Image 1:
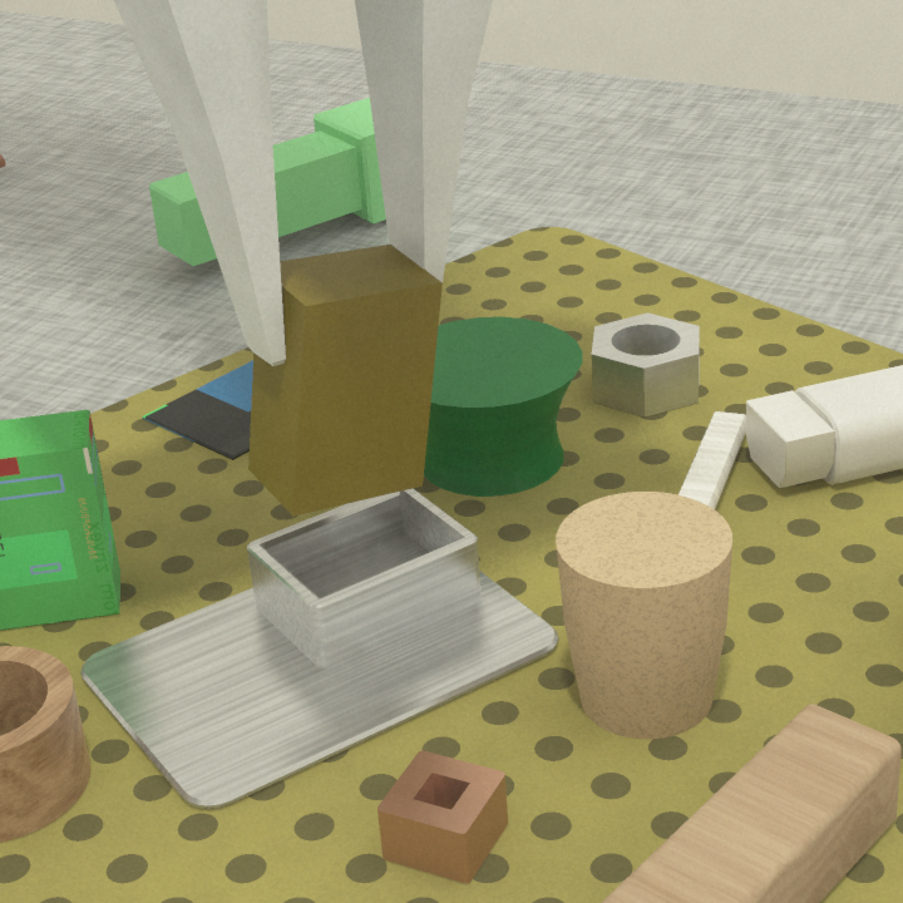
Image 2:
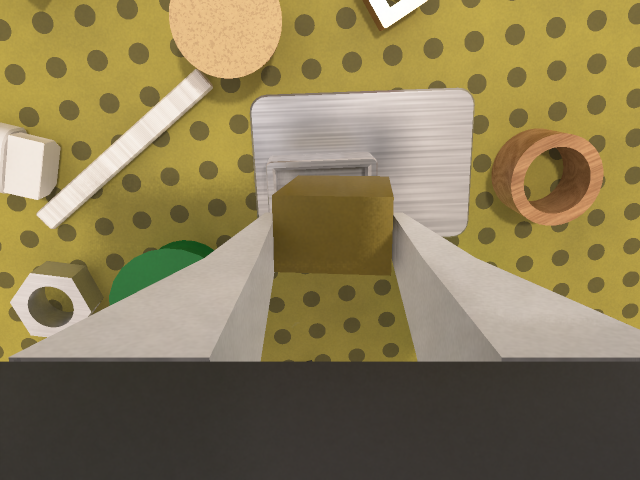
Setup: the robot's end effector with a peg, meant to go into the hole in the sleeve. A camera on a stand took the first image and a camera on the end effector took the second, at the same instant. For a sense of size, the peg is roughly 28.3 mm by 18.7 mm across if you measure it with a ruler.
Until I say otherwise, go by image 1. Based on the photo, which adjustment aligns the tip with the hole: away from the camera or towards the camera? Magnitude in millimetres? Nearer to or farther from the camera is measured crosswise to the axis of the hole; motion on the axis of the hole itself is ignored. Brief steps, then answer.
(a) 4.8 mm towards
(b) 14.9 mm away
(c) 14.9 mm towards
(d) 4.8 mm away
Image 1: tip at (335, 477), hole at (361, 541)
Image 2: tip at (342, 205), hole at (323, 201)
Let g be the gap along the axis, d the offset away from image 1's camera, and s the offset to the right in image 1
s ≈ -3.7 mm
In image 1 it looks 12.8 mm out along the axis: 0.84 g + 0.54 d = 12.8
In image 2 it looks 2.6 mm out along the axis: 0.23 g + 0.78 d - 0.58 s = 2.6
Solving: g = 18.3 mm, d = -4.8 mm
=> d
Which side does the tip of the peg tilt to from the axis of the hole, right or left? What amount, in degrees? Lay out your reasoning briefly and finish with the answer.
Tip at (335, 477)
30 mm back along its center line: (345, 339)
If it were straight, that would be at (319, 340)
The difference has a component of 25.8 px right
At about 5.38 px/mm, that's 25.8 / 5.38 = 4.8 mm
Its tail end leans asin(4.8 / 30) = 9° that way, so its tip points left
=> 9° left
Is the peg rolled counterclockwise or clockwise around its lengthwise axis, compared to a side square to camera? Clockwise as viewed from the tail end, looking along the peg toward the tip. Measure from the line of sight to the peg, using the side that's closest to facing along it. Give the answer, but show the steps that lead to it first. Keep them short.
Across its tip, its midline runs from (270, 492) to (398, 463)
Square to the camera, that would run from (262, 472) to (408, 482)
So it's rolled about 31° counterclockwise
=> Counterclockwise
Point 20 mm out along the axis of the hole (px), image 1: (352, 455)
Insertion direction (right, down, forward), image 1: [0.06, 0.86, 0.50]
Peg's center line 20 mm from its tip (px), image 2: (338, 217)
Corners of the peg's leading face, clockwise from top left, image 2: (298, 175), (388, 176), (386, 235), (298, 233)
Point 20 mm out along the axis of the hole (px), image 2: (326, 215)
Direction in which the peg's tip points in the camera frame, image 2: [0.10, -0.23, 0.97]
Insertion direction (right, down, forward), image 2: [-0.04, -0.30, 0.95]
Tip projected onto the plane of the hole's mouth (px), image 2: (338, 193)
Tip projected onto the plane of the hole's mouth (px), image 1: (344, 556)
